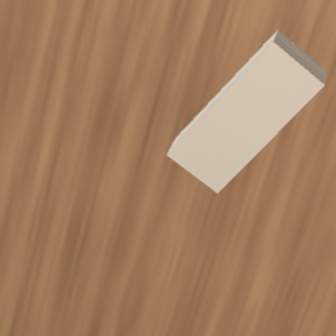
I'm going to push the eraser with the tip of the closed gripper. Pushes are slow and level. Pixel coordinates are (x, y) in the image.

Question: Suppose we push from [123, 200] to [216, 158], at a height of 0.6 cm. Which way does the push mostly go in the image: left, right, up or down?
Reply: right

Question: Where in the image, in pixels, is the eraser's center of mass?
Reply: [247, 112]

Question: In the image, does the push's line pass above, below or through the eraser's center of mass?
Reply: Below it

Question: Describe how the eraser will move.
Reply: It slides, and turns counterclockwise by about 5° (seen from above).
